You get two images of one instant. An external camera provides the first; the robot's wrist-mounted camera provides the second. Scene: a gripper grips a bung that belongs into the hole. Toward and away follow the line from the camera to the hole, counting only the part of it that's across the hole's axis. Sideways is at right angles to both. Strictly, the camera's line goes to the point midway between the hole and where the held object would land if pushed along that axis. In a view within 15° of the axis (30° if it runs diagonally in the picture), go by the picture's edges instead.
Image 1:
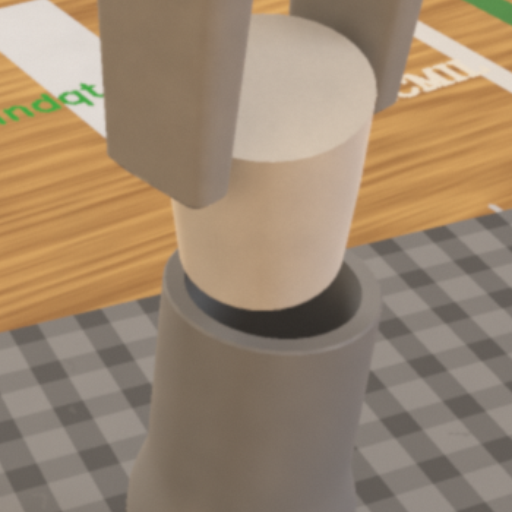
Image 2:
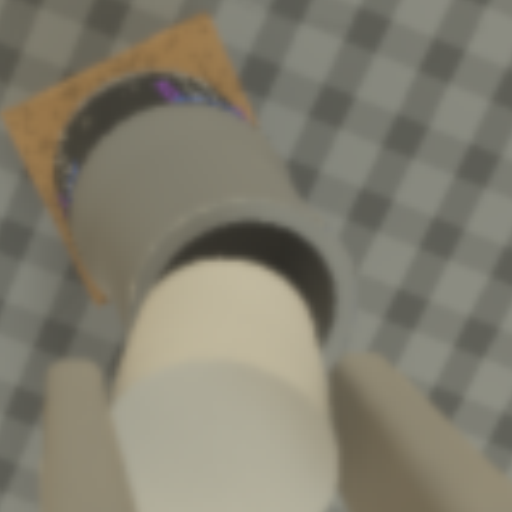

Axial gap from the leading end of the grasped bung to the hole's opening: 9.1 mm
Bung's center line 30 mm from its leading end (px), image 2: (216, 459)
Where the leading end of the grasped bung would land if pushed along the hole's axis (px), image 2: (209, 314)
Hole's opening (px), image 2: (243, 310)
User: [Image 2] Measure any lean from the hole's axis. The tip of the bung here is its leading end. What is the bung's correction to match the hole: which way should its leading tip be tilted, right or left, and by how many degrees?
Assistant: Left, 14.9 degrees
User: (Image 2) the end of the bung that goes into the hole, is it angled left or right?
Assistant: right
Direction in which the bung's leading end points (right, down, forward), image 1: [-0.01, 0.64, 0.77]
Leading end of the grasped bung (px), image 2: (223, 338)
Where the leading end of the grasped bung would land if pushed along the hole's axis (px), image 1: (254, 297)
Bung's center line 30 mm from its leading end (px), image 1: (267, 90)
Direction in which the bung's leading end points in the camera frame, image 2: [0.20, -0.42, 0.88]
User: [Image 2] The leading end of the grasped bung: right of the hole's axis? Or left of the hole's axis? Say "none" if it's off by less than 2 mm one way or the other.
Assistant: Left
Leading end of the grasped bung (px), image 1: (261, 246)
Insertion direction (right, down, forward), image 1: [-0.10, 0.80, 0.59]
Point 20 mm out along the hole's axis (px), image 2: (279, 366)
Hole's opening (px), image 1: (273, 283)
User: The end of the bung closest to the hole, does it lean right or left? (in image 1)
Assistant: It leans right.
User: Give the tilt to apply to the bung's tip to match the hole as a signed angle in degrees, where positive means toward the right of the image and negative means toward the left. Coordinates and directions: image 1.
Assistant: -3.6°
